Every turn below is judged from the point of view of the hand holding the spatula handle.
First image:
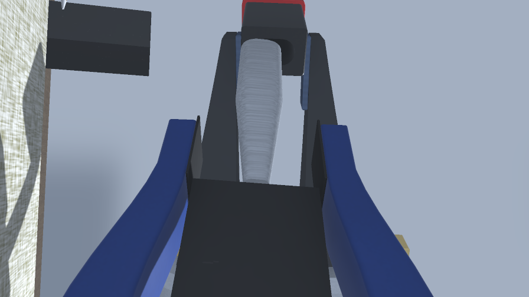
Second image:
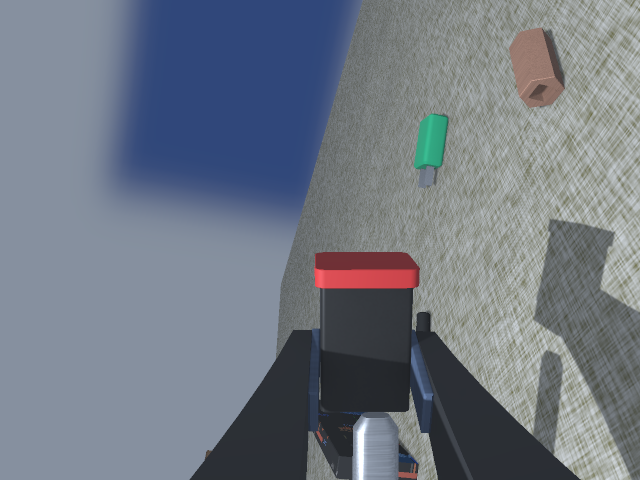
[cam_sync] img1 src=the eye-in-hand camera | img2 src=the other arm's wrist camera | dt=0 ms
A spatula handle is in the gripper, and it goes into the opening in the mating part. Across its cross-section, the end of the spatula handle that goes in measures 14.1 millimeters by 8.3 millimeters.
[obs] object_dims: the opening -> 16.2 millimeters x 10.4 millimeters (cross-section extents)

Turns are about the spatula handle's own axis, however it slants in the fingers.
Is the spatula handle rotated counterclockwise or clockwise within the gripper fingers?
clockwise
